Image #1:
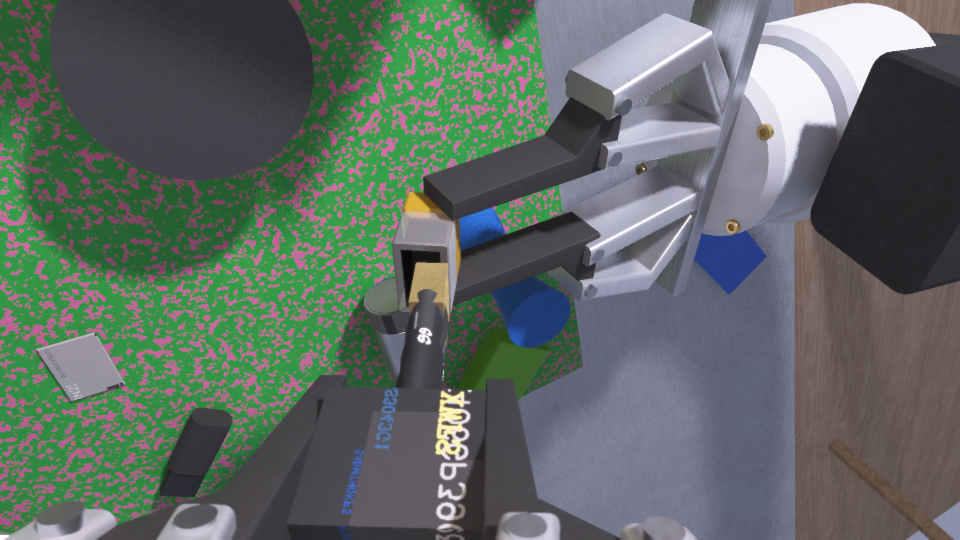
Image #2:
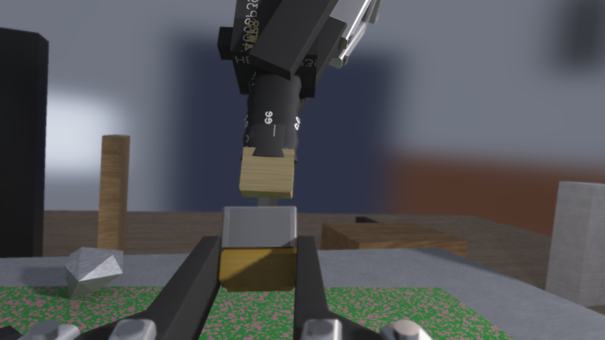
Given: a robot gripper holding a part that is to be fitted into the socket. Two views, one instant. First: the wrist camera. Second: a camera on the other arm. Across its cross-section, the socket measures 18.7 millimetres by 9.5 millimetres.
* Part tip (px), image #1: (433, 289)
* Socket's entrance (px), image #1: (422, 280)
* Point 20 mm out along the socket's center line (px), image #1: (408, 338)
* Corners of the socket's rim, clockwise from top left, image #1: (400, 249), (439, 251), (442, 309), (406, 307)
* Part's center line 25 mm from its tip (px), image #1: (423, 364)
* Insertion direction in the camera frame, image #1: [0.08, -0.64, 0.76]
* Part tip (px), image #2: (266, 194)
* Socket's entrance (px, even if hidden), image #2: (261, 212)
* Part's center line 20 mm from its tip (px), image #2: (270, 138)
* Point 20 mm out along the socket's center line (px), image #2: (263, 157)
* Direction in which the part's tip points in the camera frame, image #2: [-0.04, 0.93, -0.36]
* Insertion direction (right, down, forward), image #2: [0.01, 0.91, -0.41]
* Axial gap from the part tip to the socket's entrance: 4.9 mm
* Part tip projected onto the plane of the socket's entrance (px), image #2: (265, 209)
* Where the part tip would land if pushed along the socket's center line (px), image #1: (436, 276)
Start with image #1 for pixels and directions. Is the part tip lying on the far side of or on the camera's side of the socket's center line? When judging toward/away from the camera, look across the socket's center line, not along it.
Camera's side
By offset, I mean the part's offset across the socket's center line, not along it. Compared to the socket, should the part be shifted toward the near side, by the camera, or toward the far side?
Toward the far side, 2.4 mm.
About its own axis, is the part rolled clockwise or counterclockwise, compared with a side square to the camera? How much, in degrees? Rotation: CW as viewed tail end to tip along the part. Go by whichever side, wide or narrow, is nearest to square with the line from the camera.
8° counterclockwise
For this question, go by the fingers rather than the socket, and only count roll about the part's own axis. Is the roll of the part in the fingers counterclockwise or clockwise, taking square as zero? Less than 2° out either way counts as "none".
none
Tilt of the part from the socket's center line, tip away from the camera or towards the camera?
Away
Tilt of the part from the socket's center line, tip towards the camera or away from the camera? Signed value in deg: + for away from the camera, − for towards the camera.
+4
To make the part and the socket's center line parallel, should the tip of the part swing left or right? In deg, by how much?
3° right
